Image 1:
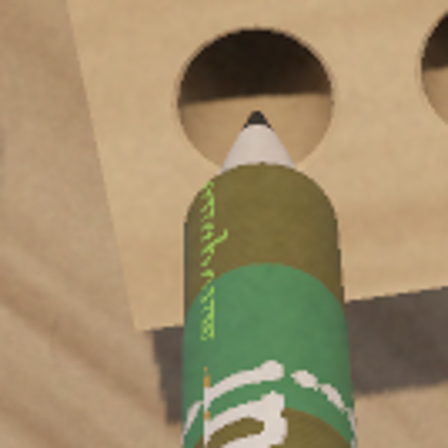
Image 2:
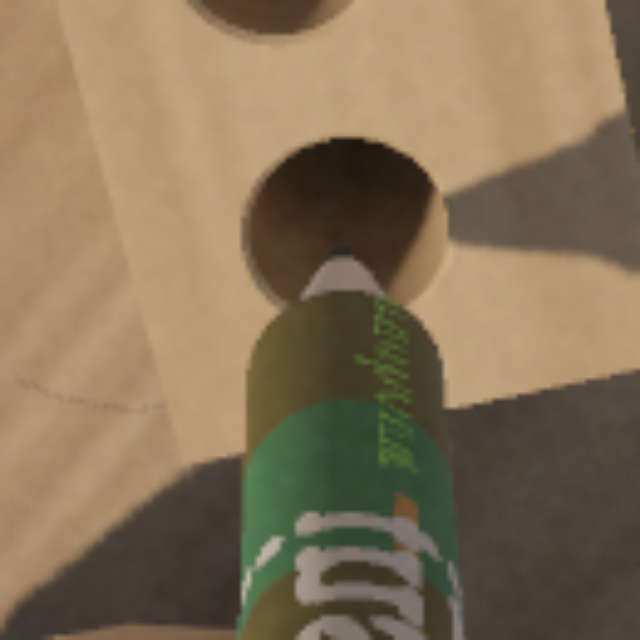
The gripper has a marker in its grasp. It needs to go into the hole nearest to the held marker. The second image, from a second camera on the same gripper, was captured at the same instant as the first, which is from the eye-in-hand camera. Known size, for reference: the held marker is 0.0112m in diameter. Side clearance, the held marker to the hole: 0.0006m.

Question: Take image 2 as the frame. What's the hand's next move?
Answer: It's lined up and straight, so slide it straight in.
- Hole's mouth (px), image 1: [255, 106]
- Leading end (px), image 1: [256, 117]
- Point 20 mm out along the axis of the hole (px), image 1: [260, 226]
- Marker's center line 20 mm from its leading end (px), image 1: [261, 240]
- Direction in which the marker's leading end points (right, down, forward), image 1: [-0.03, -0.61, 0.79]
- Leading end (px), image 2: [342, 253]
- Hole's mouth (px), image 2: [348, 234]
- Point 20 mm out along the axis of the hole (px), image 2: [352, 367]
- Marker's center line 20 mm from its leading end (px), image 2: [345, 388]
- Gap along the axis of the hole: 3 mm
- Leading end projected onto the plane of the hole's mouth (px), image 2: [342, 234]
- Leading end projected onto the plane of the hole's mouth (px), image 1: [255, 101]

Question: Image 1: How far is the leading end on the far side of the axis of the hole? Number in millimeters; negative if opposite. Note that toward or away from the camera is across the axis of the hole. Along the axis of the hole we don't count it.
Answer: 0
